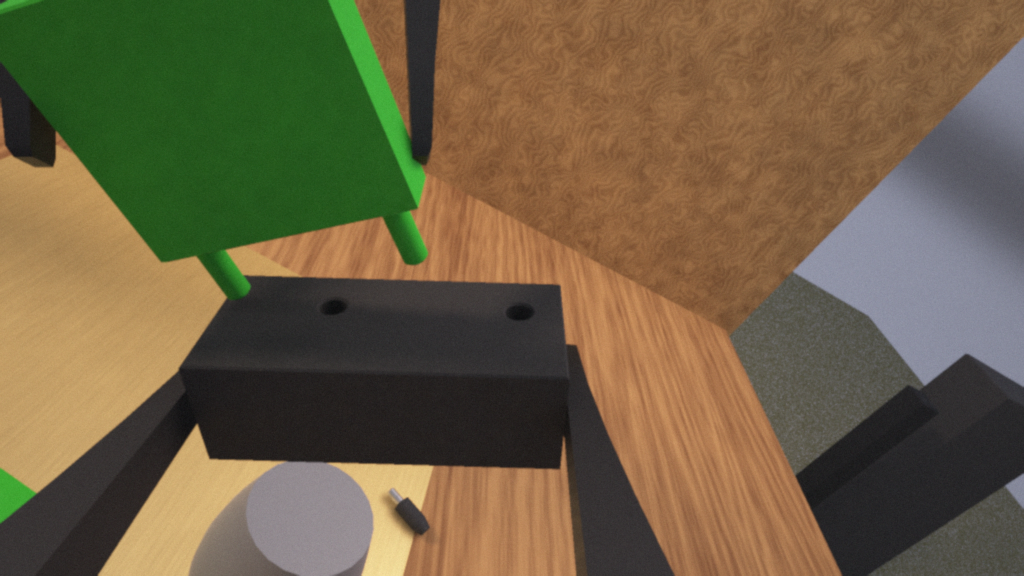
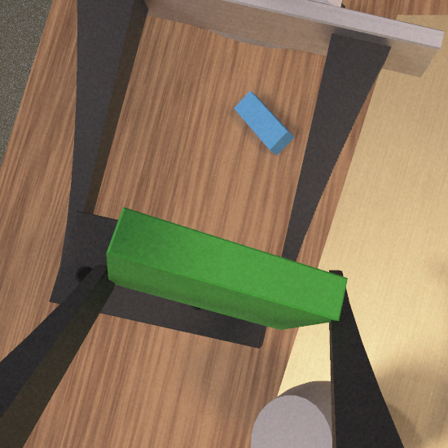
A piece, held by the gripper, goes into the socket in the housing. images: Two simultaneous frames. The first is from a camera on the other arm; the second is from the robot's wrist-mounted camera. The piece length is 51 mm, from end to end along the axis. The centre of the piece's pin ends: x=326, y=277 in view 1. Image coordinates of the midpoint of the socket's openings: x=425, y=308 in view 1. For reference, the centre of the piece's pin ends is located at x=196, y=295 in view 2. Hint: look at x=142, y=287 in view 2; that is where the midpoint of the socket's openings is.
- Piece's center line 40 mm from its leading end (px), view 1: x=190, y=49
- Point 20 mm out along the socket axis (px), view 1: x=419, y=206
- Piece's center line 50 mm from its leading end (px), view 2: x=235, y=267
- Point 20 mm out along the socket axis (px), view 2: x=120, y=282
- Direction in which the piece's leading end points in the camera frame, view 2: [-0.35, 0.21, 0.91]
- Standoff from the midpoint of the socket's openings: 7 mm
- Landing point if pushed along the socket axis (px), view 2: x=200, y=297
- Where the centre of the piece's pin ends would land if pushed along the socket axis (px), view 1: x=331, y=308
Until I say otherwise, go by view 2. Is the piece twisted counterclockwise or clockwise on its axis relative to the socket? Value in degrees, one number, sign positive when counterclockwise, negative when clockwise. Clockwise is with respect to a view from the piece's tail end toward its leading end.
-1.9
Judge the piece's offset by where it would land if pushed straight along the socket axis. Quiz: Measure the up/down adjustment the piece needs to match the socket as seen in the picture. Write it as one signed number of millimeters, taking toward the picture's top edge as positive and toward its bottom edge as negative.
+3 mm
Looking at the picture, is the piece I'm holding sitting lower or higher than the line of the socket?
lower
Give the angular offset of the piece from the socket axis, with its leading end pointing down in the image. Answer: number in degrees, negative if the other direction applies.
3.6
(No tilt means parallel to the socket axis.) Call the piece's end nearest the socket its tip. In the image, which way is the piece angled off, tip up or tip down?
Tip down
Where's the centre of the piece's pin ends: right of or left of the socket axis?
Right
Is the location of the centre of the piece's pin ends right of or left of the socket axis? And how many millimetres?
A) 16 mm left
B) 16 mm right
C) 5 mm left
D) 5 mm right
B
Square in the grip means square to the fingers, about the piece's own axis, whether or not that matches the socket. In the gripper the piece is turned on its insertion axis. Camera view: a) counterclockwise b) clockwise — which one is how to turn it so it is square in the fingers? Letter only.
a
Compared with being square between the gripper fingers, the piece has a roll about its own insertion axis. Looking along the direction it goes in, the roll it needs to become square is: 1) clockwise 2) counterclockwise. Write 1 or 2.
2
